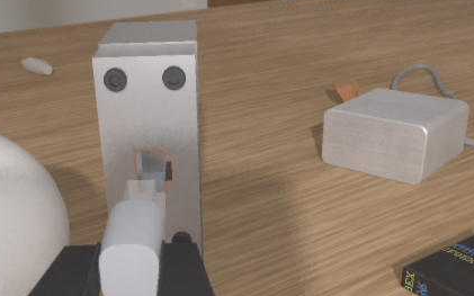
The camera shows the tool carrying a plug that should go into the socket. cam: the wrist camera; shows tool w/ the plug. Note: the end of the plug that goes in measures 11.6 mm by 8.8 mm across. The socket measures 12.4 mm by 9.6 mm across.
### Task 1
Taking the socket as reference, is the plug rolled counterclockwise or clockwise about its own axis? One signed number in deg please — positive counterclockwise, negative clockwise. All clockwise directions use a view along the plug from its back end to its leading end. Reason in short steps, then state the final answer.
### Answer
Across its leading end, its midline runs from (124, 201) to (160, 201)
Matched to the socket, that would run from (124, 202) to (160, 201)
So it's rolled about 0°
Final answer: 0
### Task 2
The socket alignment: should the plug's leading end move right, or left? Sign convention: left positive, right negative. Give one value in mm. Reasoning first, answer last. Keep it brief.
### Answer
Leading end at (142, 201), socket at (150, 171)
Gap along the axis ≈ 19.4 mm
Pushed straight in, it lands at (148, 172)
Its miss has a component of 2.3 px left
Scale that way ≈ 3.68 px/mm
Offset = 2.3 / 3.68 = 0.6 mm
Final answer: -0.6
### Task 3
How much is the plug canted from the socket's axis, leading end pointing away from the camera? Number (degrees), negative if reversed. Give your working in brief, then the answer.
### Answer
Leading end at (142, 201)
30 mm back along its center line: (132, 262)
If it were straight, that would be at (132, 262)
The difference has a component of 0.0 px away from the camera
At about 4.3 px/mm, that's 0.0 / 4.3 = 0.0 mm
Its back end leans asin(0.0 / 30) = 0° that way
Final answer: 0
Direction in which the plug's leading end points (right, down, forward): [-0.02, -0.43, 0.90]
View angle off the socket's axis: 22°
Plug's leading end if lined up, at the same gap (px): (145, 200)
